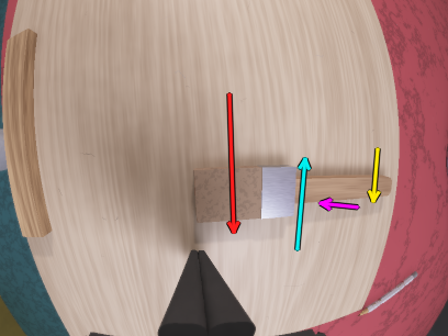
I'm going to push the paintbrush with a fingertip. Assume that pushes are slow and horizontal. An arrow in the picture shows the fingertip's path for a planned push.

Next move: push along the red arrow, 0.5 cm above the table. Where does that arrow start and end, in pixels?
From (229, 94) to (233, 231)

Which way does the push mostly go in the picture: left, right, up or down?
down

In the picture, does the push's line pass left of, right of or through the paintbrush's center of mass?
Left of it

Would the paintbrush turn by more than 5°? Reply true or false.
true
